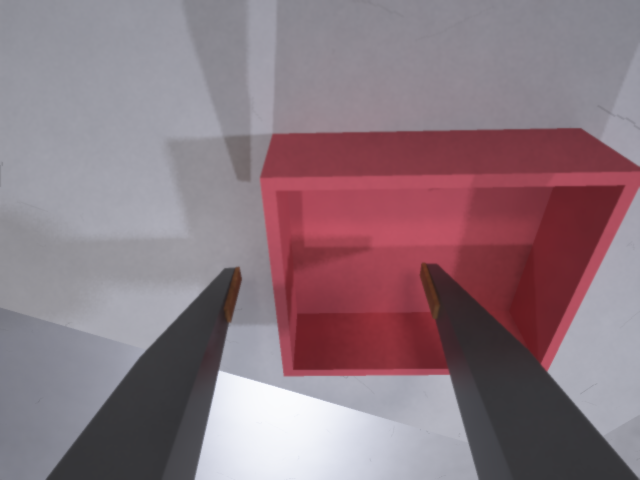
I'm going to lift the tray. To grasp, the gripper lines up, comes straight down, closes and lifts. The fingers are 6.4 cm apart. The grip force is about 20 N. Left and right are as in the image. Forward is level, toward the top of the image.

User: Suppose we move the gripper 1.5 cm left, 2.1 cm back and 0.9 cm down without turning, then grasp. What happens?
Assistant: It's held firmly, and lifts cleanly.

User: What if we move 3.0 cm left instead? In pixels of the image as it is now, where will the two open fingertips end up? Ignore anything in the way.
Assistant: (159, 272) and (337, 268)

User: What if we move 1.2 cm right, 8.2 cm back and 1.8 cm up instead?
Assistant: (283, 441) and (429, 439)

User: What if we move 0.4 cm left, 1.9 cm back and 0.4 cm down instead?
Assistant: (237, 302) and (400, 298)
